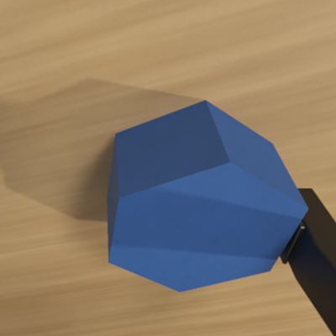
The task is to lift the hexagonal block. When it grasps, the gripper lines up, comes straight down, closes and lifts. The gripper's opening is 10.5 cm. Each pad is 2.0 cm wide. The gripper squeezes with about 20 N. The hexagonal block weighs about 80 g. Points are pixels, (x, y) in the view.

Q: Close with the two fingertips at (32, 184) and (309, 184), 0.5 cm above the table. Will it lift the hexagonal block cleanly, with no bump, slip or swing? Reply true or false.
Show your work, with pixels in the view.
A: Way in: clear.
The fingers overlap it by 2.6 cm from their tips.
Width at the pads: 5.7 cm
Once gripped, the pads press on it head-on.
Weight: about 80 g
Center of mass: (192, 201), 0.2 cm horizontally from the middle of where it's gripped
The pads can hold that.
Answer: true
